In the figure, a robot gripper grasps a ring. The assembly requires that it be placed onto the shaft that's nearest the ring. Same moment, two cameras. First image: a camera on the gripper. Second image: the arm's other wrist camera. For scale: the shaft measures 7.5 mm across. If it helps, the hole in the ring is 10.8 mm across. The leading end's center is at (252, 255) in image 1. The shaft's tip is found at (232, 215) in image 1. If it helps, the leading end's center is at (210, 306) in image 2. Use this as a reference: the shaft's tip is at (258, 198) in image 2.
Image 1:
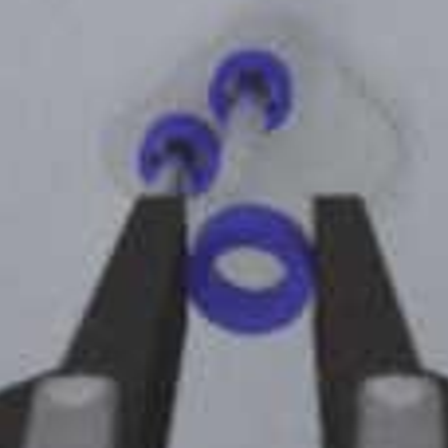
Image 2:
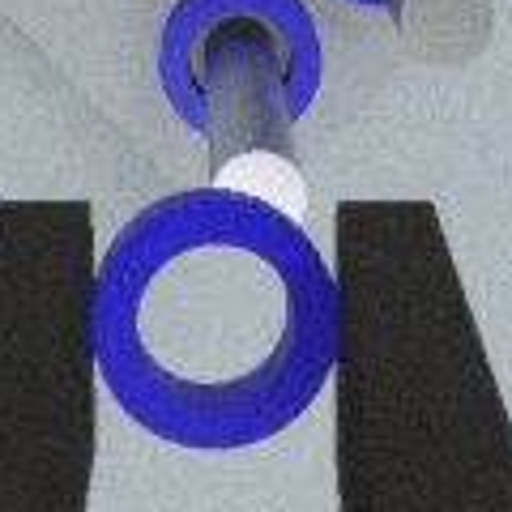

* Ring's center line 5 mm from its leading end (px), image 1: (249, 276)
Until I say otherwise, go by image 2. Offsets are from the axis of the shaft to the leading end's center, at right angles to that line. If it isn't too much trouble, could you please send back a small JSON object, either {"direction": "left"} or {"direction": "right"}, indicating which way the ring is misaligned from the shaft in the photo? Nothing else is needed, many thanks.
{"direction": "left"}
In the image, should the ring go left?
No
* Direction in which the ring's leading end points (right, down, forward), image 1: [0.08, -0.36, 0.93]
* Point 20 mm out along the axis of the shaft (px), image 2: (268, 271)
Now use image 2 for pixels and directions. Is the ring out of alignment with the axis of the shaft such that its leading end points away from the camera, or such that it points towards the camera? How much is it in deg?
6° away
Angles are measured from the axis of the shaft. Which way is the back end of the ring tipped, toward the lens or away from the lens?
Toward the lens
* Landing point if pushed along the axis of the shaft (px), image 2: (207, 234)
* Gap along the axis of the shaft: 18.9 mm
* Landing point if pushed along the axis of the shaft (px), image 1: (258, 198)
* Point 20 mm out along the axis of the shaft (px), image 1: (223, 277)
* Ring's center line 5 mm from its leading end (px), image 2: (215, 320)
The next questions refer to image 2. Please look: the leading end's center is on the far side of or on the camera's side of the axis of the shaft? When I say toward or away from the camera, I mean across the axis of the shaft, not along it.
Far side
